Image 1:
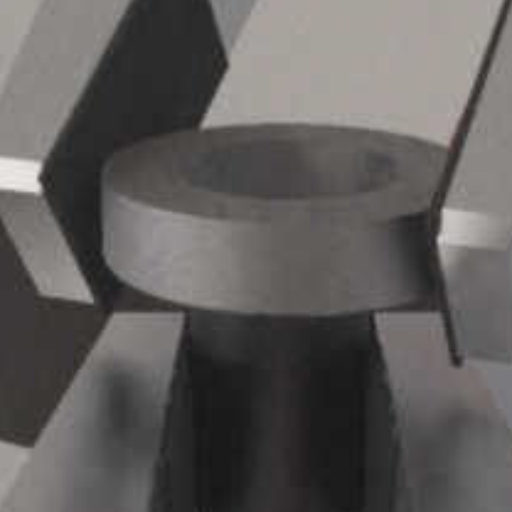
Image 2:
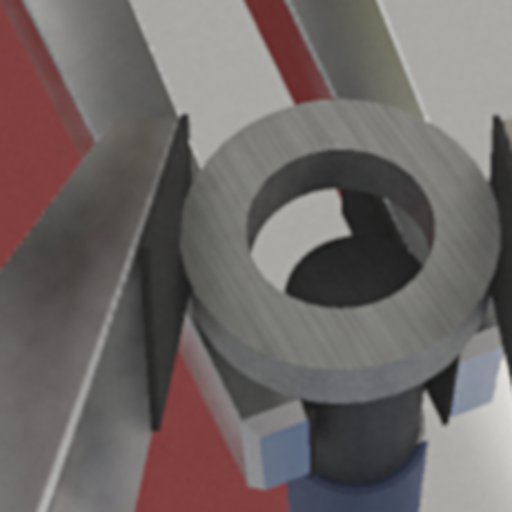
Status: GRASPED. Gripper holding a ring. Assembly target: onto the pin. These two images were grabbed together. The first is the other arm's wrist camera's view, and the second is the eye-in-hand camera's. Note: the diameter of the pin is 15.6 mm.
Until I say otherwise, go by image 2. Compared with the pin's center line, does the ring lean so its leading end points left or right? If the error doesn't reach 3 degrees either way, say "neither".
neither

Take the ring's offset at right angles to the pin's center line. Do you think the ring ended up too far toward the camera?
No

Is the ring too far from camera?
Yes

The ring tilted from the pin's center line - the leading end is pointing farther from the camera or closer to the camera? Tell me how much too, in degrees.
0 degrees

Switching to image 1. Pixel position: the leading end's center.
(289, 252)

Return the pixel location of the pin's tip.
(280, 275)

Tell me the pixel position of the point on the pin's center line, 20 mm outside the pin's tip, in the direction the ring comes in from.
(280, 44)

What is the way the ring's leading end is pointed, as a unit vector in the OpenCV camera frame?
[-0.01, 0.93, 0.37]

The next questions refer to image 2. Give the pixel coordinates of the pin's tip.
(358, 298)

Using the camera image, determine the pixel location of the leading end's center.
(341, 264)

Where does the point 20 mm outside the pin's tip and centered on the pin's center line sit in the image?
(361, 189)

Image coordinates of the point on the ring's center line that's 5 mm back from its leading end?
(341, 238)

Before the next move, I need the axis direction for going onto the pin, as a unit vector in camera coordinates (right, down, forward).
[-0.03, 0.57, 0.82]

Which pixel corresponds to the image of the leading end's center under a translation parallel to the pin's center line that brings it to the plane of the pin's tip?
(341, 279)

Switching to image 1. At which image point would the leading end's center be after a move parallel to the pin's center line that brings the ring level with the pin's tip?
(289, 286)
